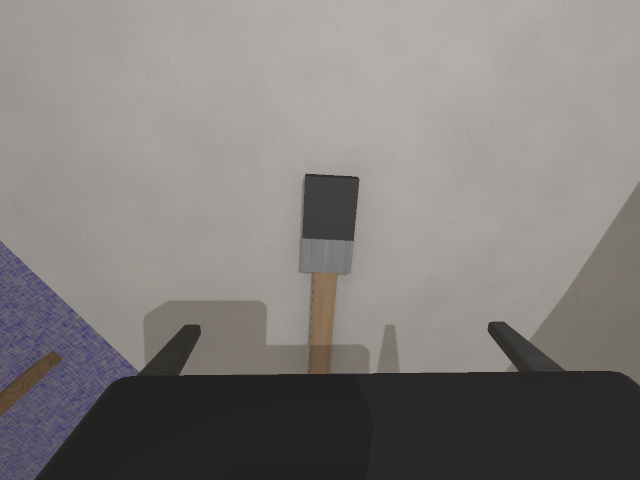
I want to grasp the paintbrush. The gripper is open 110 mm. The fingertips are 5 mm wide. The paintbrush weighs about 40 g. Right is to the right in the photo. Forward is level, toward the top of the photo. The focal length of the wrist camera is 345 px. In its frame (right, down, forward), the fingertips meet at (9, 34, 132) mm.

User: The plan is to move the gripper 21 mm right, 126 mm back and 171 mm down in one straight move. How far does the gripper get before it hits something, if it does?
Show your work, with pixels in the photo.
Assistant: Path of the gripper's tip: (344, 328) to (349, 340)
Height above the table: 137 mm to -34 mm
After 171 mm, a finger hits the table at (414, 337).
Answer: About 171 mm
